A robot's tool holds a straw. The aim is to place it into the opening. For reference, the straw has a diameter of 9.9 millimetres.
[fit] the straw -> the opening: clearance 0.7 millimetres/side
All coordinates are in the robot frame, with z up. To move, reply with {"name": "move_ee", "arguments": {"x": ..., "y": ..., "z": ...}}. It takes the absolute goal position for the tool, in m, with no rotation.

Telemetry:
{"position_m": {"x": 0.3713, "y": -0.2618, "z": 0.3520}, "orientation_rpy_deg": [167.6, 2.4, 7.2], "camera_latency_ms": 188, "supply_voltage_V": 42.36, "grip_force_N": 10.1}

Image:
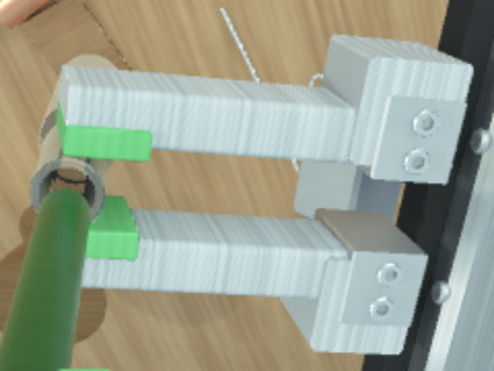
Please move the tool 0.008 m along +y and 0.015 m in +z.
{"name": "move_ee", "arguments": {"x": 0.3713, "y": -0.2538, "z": 0.3670}}
